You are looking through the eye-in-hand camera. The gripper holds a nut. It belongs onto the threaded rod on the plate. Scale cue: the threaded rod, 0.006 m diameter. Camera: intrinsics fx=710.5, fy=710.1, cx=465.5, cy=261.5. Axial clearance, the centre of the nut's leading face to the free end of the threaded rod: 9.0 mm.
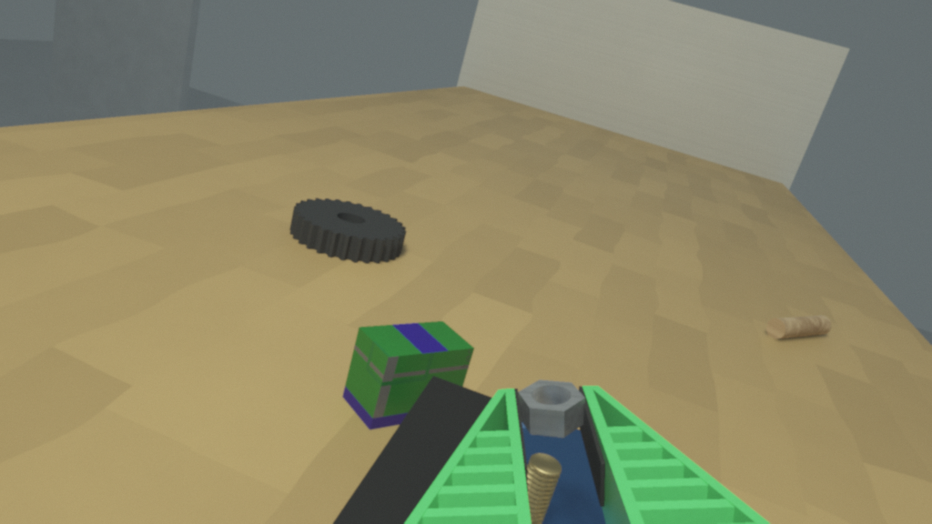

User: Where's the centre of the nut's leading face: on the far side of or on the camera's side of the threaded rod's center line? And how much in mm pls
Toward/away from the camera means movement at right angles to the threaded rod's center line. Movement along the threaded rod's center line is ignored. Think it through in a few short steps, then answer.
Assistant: Lower end at (551, 421), threaded rod at (546, 463)
Gap along the axis ≈ 9.0 mm
Pushed straight on, it lands at (535, 465)
Its miss has a component of 6.2 px towards the camera
Scale that way ≈ 3.16 px/mm
Offset = 6.2 / 3.16 = 2.0 mm
So: 2.0 mm to the camera's side
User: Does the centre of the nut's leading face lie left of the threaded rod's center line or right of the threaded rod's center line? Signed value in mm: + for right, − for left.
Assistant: -1.5
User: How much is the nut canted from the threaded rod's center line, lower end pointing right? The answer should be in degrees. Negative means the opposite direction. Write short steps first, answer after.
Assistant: Lower end at (551, 421)
10 mm back along its center line: (551, 368)
If it were straight, that would be at (569, 370)
The difference has a component of 18.3 px left
At about 6.22 px/mm, that's 18.3 / 6.22 = 2.9 mm
Its rear end leans asin(2.9 / 10) = 17° that way, so its lower end points right
So: 17
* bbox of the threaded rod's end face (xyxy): [530, 452, 562, 473]
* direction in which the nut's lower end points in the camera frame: [0.05, 0.95, 0.32]
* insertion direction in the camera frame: [-0.26, 0.91, 0.33]
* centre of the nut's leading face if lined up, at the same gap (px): (561, 419)
